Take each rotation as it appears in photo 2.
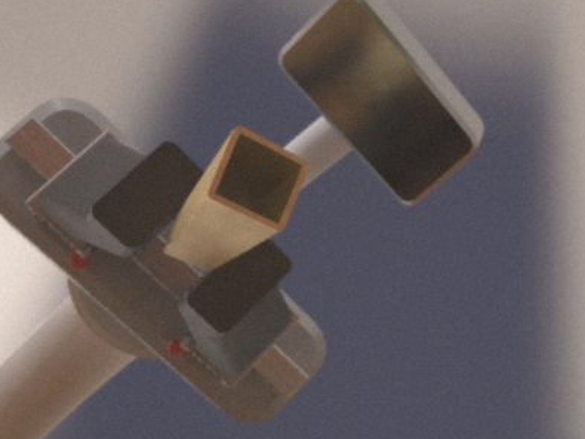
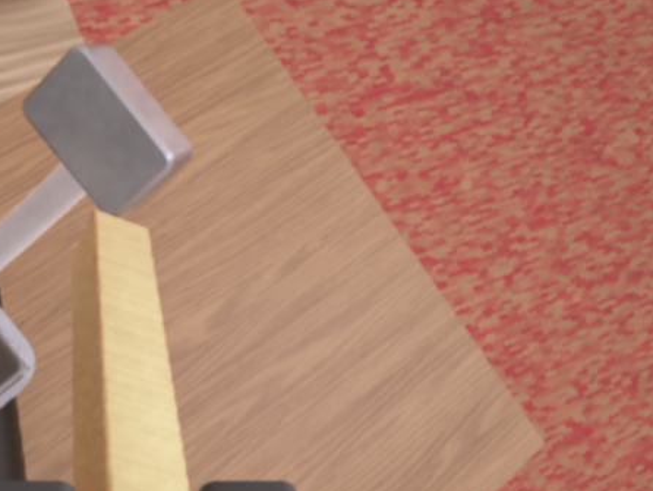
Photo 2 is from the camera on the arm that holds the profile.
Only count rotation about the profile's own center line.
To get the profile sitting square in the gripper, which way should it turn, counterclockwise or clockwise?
counterclockwise
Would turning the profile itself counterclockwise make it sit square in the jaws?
yes
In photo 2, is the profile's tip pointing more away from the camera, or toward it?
away
